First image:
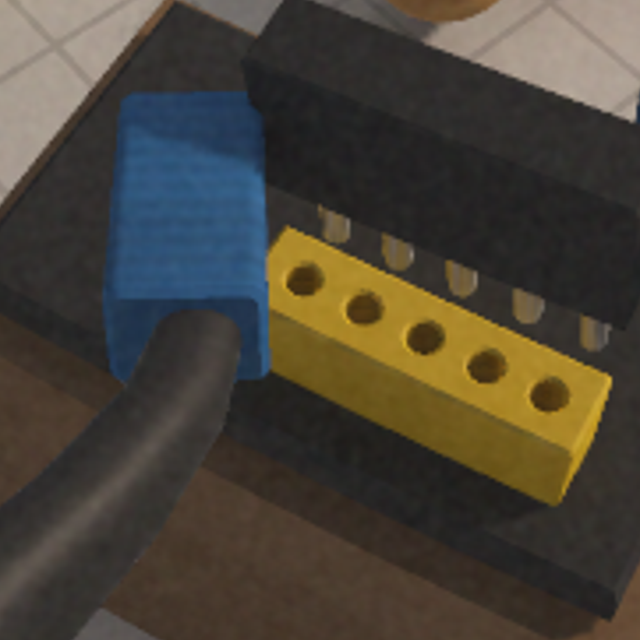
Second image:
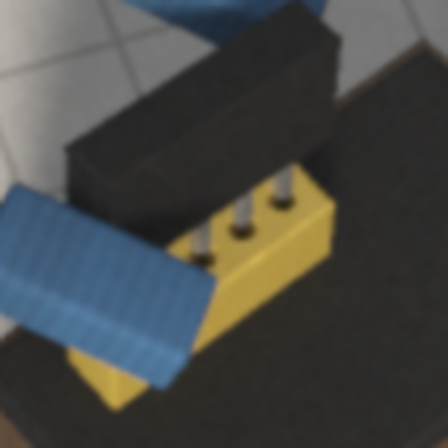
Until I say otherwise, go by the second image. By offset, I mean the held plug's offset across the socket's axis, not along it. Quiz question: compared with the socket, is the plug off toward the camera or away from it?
Toward it
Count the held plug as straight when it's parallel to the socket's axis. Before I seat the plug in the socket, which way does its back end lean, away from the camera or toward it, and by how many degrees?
Away from the camera, by 6 degrees.
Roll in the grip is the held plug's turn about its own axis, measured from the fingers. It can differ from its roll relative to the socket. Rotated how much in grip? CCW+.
-31°
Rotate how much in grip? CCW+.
+31°
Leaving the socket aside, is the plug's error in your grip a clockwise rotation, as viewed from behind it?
Yes
